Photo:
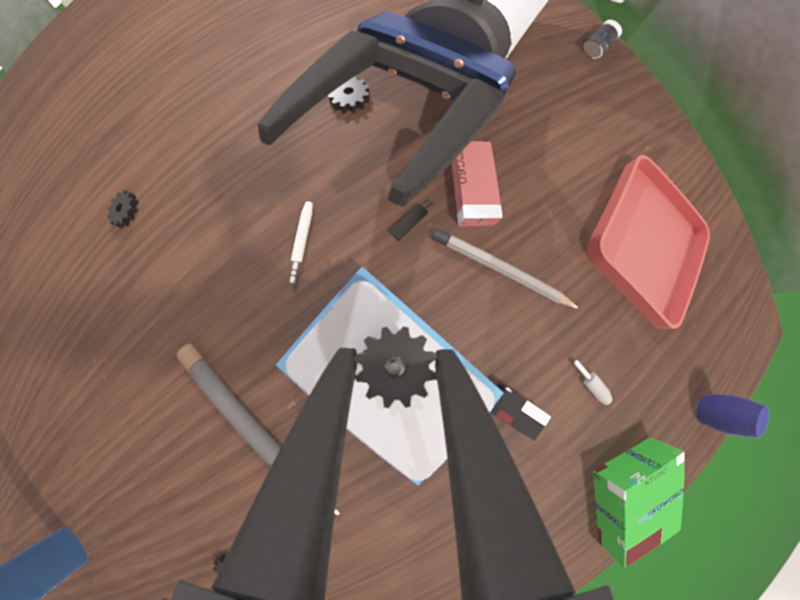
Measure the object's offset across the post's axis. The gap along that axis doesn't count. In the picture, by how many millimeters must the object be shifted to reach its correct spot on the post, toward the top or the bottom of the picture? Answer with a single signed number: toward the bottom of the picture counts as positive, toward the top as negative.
+2.0 mm

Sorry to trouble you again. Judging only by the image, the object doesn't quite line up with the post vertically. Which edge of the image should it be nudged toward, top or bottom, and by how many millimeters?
Bottom, 2.0 mm

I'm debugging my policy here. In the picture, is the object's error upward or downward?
Upward

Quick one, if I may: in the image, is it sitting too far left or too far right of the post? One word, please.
right
